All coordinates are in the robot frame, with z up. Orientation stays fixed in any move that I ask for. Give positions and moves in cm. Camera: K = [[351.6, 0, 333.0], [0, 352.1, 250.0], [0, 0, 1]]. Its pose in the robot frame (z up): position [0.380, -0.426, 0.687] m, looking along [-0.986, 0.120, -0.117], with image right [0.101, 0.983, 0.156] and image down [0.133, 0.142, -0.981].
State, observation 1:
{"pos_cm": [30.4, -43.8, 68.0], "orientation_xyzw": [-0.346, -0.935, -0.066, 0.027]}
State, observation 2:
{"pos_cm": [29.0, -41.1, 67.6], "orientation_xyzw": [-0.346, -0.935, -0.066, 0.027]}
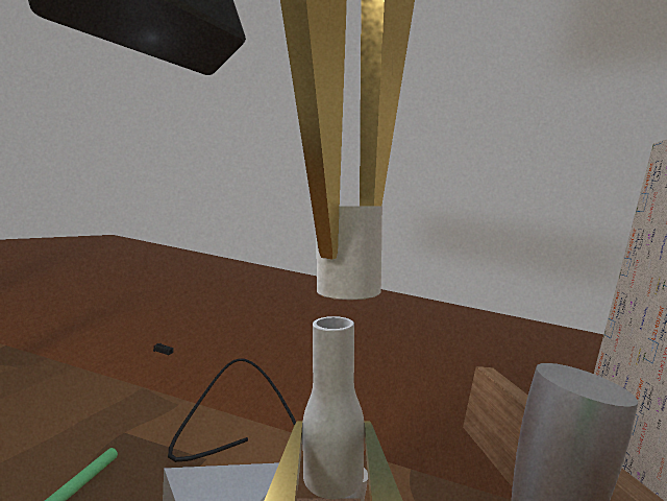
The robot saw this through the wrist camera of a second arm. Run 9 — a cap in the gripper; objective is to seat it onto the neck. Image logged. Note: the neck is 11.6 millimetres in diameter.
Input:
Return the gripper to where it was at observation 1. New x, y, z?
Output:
[30.4, -43.8, 68.0]

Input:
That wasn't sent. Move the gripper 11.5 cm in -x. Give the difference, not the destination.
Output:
[-11.5, 0.0, 0.0]
